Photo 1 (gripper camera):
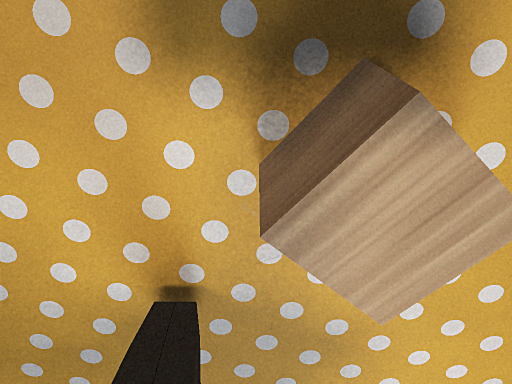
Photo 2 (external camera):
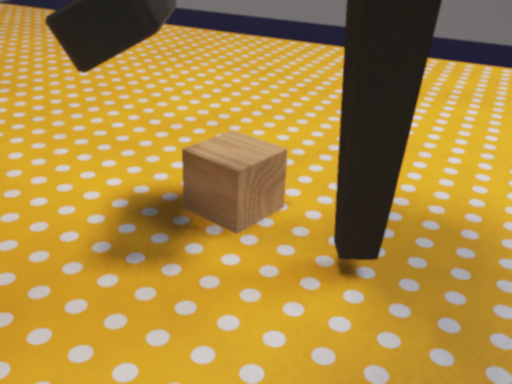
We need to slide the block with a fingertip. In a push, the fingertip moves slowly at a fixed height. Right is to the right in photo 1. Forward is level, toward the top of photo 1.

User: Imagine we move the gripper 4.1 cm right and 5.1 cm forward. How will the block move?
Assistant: It slides, and turns clockwise by about 20° (seen from above).
